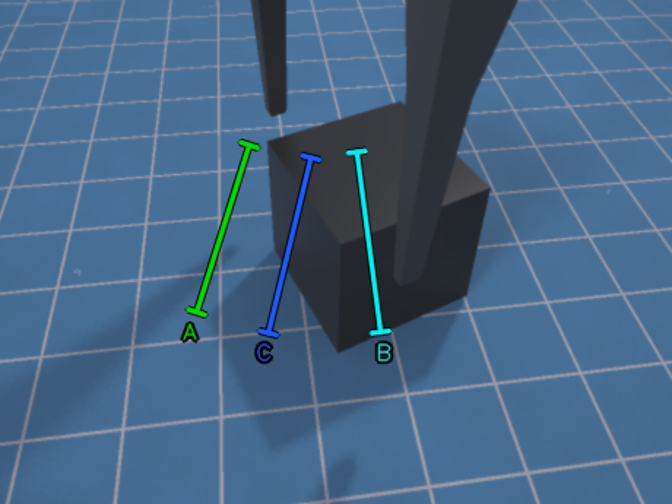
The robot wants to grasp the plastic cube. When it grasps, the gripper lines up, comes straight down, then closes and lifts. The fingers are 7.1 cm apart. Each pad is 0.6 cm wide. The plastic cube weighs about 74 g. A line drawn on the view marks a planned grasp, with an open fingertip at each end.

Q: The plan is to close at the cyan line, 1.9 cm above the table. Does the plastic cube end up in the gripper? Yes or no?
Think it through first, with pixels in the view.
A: Open fingertips: (356, 151) and (380, 332)
Way in: clear.
The fingers overlap it by 2.5 cm from their tips.
Width at the pads: 5.0 cm
Once gripped, the pads press on it about 25° from head-on.
Weight: about 74 g
Center of mass: (370, 221), 0.1 cm horizontally from the middle of where it's gripped
The pads can hold that.
Answer: Yes
